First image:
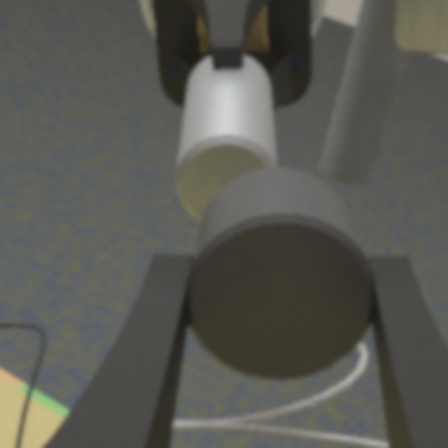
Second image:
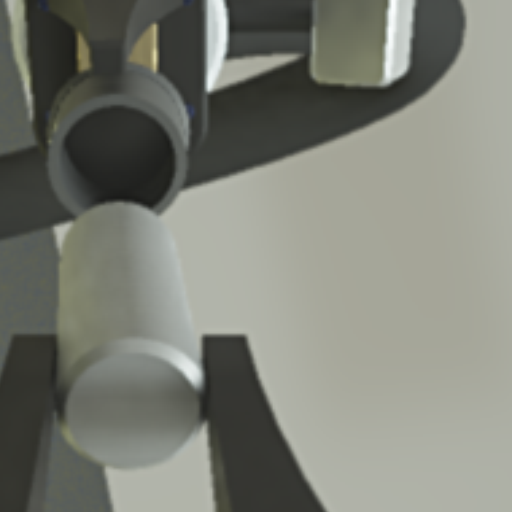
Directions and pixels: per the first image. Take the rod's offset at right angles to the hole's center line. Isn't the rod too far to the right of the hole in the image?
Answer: No
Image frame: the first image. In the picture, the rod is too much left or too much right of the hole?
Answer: Too much left
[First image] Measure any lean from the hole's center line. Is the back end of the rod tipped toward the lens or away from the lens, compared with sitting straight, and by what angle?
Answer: Toward the lens, 3°
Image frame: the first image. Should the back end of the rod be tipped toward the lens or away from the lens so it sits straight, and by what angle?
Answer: Away from the lens, 3°
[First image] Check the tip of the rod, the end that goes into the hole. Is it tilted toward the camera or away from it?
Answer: Away from it
